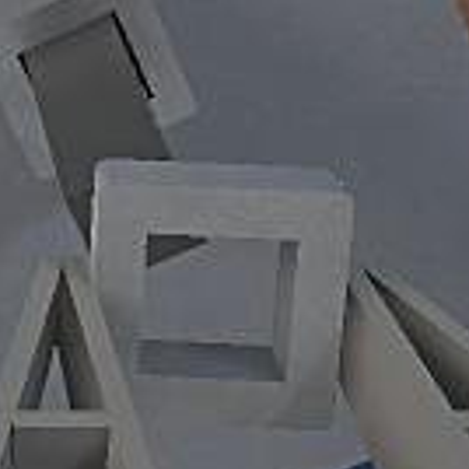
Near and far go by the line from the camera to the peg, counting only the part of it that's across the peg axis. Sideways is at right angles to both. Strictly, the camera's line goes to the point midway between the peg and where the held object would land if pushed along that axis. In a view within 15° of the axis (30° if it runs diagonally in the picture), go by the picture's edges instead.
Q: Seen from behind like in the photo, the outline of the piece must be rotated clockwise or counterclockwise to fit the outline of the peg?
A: counterclockwise
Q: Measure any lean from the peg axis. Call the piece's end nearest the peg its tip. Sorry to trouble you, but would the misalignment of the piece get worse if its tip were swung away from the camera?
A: Yes
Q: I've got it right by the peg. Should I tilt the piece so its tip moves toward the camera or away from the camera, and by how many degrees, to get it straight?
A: Tip toward the camera, 16.2°
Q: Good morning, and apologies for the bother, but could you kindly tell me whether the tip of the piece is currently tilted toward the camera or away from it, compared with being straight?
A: Away
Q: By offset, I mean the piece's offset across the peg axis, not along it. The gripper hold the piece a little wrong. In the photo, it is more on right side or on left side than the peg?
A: Right side
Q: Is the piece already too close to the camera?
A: Yes
